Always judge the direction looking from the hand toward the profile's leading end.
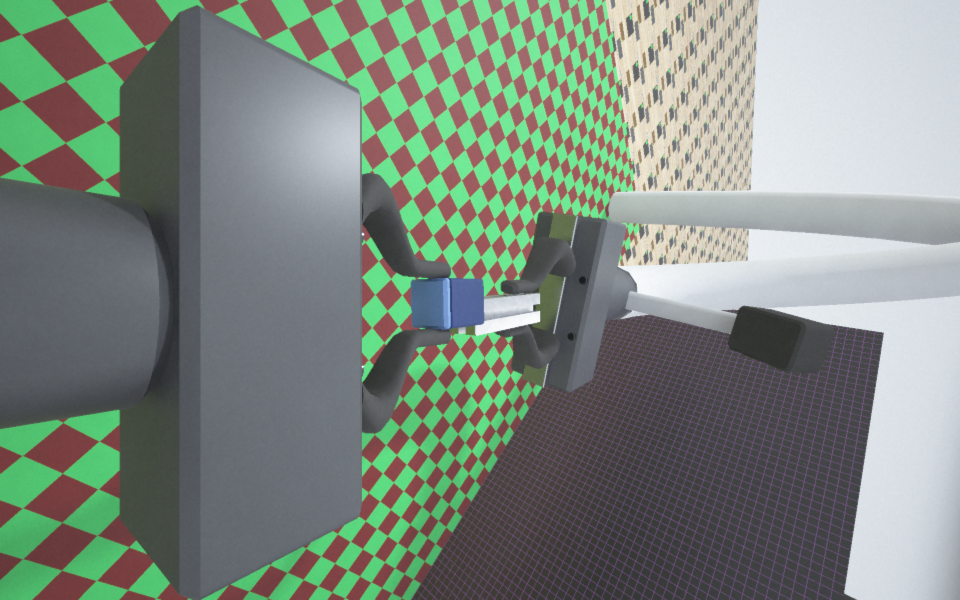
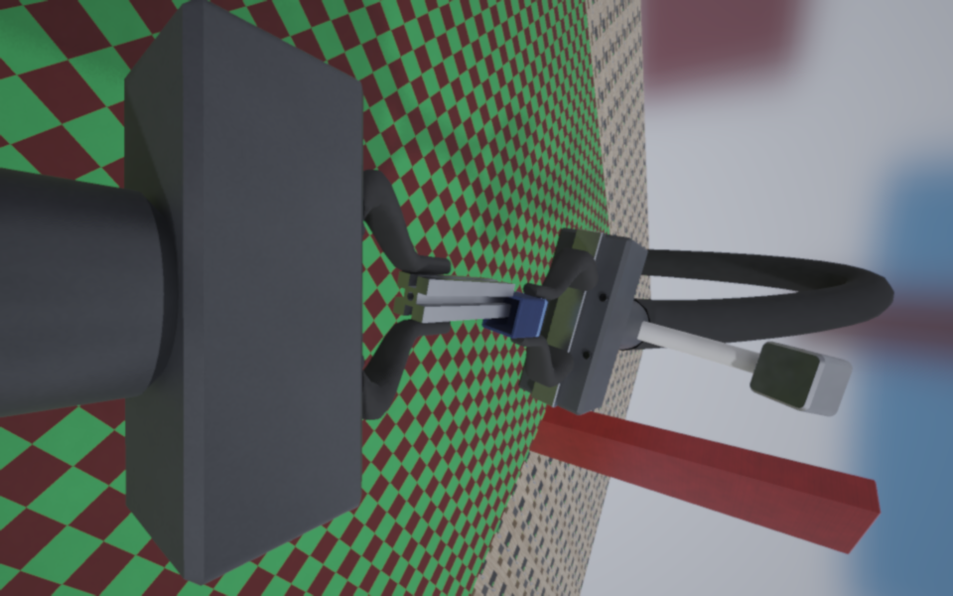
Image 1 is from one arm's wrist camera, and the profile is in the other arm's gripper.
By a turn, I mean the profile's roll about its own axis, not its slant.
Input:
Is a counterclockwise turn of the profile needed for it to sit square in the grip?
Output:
yes
